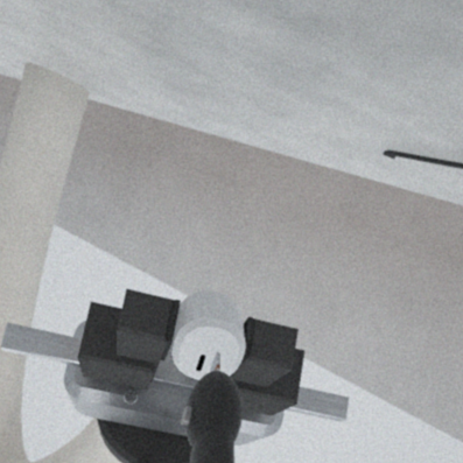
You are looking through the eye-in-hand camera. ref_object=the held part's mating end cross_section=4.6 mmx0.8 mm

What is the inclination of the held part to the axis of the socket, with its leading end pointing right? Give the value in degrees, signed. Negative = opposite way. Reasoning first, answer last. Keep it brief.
Leading end at (215, 356)
30 mm back along its center line: (212, 446)
If it were straight, that would be at (219, 448)
The difference has a component of 7.2 px left
At about 5.56 px/mm, that's 7.2 / 5.56 = 1.3 mm
Its rear end leans asin(1.3 / 30) = 2° that way, so its leading end points right
So: +2
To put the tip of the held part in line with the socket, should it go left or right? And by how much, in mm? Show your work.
Leading end at (215, 356), socket at (200, 363)
Gap along the axis ≈ 15.0 mm
Pushed straight in, it lands at (214, 322)
Its miss has a component of 14.3 px right
Scale that way ≈ 3.98 px/mm
Offset = 14.3 / 3.98 = 3.6 mm
So: Left, 3.6 mm
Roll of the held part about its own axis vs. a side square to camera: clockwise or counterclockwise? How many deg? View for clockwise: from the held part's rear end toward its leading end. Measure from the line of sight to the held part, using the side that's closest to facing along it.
Clockwise, 19°
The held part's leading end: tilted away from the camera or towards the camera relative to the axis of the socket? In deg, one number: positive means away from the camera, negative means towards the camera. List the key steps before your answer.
If it were straight, the held part would be seen about 33° from end-on
It's seen about 33° from end-on
Its rear end leans 33 - 33 = 0°
So: 0
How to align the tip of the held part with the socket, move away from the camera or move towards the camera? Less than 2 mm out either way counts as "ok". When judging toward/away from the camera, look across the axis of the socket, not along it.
Away
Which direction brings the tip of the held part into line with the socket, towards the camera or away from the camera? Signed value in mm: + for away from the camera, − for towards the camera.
+11.9
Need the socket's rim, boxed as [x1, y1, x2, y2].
[196, 354, 205, 371]
